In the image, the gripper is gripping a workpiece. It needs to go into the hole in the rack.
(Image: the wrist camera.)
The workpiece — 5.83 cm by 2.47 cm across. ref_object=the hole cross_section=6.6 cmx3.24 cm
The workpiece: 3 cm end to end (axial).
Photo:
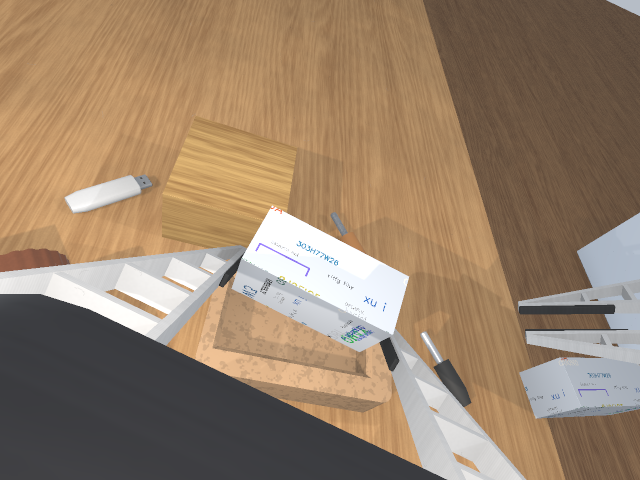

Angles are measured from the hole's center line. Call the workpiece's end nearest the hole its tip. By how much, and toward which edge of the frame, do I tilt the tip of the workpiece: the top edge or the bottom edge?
7° toward the bottom edge
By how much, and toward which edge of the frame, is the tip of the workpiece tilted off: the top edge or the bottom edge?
7° toward the top edge
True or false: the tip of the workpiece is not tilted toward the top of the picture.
False
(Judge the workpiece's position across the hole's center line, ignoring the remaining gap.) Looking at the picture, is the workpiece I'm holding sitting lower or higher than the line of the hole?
higher
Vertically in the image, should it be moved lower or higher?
Lower
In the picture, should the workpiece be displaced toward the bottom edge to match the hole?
Yes
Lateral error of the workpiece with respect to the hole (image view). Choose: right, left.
Left
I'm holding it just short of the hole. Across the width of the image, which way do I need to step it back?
To the right.
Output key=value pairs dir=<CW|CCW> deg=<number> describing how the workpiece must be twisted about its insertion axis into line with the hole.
dir=CCW deg=15
